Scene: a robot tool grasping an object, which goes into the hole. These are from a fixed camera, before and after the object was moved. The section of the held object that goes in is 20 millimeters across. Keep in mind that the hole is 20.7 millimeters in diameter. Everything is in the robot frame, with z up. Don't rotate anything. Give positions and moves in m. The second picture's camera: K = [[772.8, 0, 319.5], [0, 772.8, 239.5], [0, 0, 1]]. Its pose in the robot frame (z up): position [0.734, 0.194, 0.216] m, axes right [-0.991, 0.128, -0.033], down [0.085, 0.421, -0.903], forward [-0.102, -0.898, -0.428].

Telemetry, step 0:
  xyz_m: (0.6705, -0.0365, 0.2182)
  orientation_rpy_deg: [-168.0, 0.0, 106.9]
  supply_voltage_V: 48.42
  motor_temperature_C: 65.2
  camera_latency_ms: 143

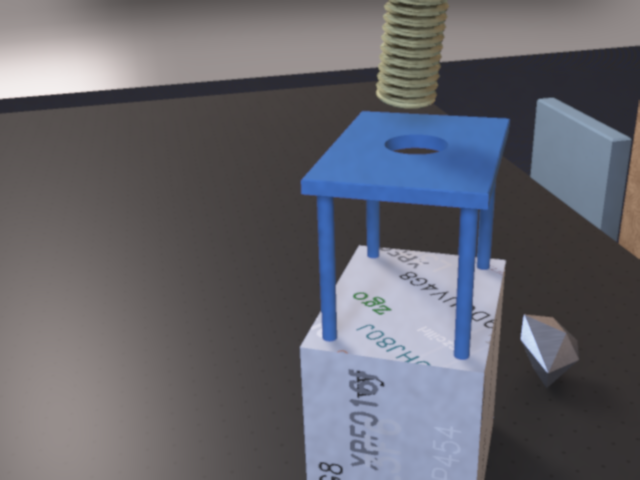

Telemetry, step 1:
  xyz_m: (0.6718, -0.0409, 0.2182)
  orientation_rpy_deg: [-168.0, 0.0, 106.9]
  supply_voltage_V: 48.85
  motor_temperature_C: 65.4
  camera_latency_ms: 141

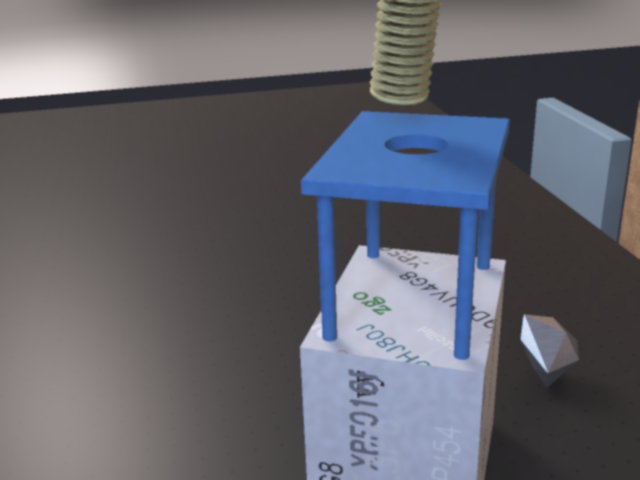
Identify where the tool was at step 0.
(0.6705, -0.0365, 0.2182)
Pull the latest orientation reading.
[-168.0, 0.0, 106.9]
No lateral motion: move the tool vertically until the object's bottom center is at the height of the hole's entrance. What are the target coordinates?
(0.6718, -0.0409, 0.2049)
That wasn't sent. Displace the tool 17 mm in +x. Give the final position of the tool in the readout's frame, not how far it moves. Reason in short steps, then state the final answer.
Now at (0.6718, -0.0409, 0.2182)
Move by (0.0170, 0.0000, 0.0000)
x: 0.6718 + 0.0170 = 0.6888
y: -0.0409 + 0.0000 = -0.0409
z: 0.2182 + 0.0000 = 0.2182
Answer: (0.6888, -0.0409, 0.2182)
